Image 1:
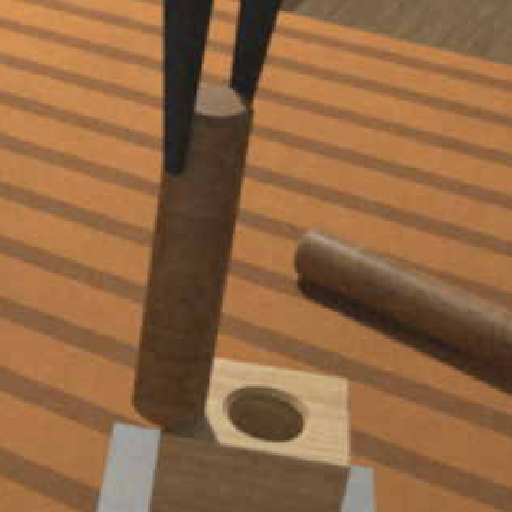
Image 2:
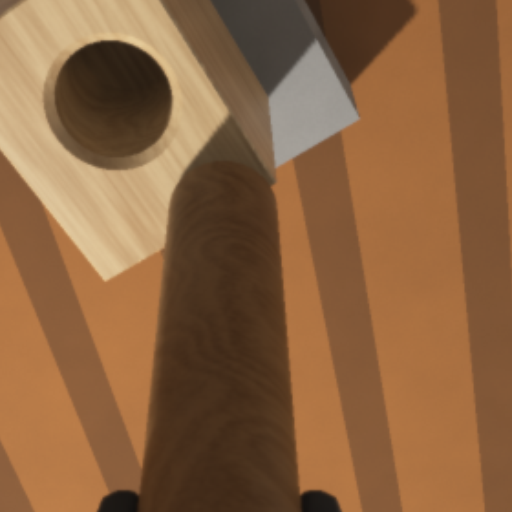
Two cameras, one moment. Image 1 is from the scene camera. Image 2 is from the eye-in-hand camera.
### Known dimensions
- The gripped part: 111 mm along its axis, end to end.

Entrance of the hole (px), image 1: (267, 413)
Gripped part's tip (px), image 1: (167, 409)
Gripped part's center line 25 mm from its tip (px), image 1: (177, 345)
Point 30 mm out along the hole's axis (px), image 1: (281, 337)
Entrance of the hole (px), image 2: (112, 104)
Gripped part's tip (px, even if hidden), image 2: (223, 208)
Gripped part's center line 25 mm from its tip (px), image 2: (222, 266)
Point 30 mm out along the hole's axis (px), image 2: (99, 167)
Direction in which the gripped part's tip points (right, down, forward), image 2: [0.01, -0.64, 0.77]
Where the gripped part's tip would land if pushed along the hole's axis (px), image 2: (223, 207)
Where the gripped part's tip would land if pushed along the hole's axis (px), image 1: (167, 409)
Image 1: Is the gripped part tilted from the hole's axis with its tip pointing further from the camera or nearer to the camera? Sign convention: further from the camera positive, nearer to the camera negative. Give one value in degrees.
0
